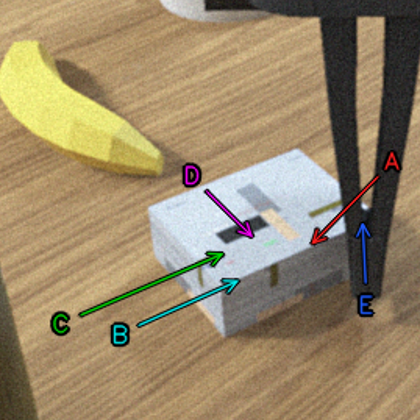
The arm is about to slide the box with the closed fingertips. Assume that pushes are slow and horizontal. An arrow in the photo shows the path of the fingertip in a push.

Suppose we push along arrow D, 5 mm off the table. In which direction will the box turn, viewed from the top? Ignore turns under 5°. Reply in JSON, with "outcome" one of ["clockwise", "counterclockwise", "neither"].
{"outcome": "neither"}
